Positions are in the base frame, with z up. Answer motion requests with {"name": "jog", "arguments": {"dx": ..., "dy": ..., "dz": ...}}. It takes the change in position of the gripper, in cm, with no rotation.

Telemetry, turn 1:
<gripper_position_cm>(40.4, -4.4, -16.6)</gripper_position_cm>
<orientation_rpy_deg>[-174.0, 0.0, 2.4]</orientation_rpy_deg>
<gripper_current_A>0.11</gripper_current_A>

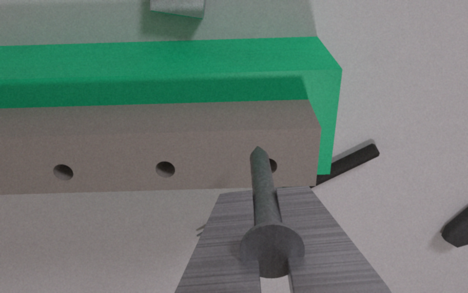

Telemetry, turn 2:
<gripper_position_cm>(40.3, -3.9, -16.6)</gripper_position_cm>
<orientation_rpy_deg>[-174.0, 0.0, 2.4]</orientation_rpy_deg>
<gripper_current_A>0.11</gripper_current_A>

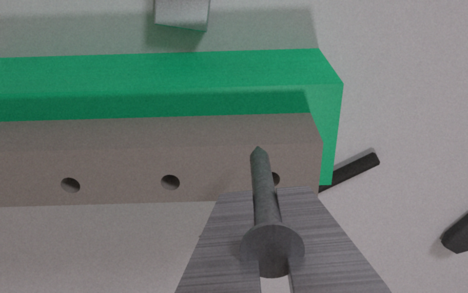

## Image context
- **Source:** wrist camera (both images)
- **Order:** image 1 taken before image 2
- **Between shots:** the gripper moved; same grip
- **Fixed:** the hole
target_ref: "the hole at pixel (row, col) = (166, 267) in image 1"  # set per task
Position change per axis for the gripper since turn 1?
(-0.1, 0.5, 0.0)
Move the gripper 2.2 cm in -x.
{"name": "jog", "arguments": {"dx": -2.2, "dy": 0.0, "dz": 0.0}}
